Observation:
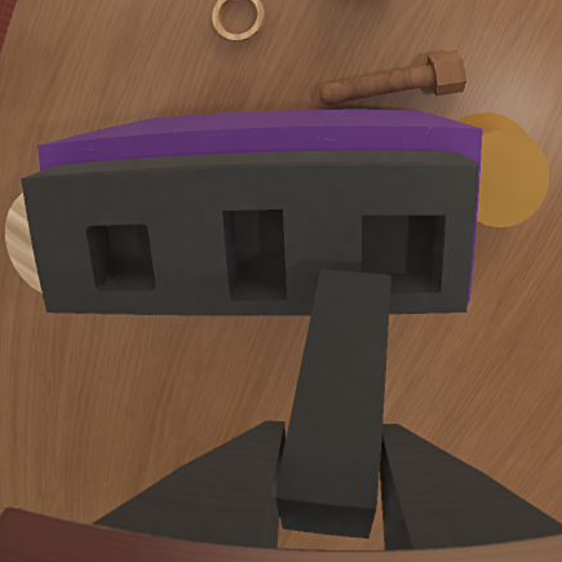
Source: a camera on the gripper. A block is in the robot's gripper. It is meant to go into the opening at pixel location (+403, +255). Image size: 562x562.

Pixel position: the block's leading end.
[354, 296]
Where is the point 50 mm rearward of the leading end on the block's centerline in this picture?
[334, 449]
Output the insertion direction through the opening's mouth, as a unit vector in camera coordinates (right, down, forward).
[-0.03, -0.35, 0.94]
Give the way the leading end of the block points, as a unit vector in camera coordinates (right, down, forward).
[0.09, -0.65, 0.76]
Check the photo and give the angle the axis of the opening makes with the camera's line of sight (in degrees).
21°
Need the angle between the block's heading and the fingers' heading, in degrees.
21°
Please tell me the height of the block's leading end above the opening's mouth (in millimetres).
5.9 mm
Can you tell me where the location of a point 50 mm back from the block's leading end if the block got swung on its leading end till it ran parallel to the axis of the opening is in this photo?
[364, 397]
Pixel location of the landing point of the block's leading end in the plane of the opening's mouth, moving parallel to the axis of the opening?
[353, 288]
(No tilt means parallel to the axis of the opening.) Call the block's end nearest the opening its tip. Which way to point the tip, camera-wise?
Away from the camera.
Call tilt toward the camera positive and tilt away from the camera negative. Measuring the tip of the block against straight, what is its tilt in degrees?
+18°
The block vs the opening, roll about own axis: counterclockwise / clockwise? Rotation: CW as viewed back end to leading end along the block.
clockwise
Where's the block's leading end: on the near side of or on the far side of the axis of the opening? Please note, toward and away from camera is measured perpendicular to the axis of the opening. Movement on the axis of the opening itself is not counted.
far side
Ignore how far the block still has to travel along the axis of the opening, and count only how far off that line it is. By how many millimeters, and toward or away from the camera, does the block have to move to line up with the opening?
7.0 mm toward the camera.
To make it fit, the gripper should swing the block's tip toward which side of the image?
Left
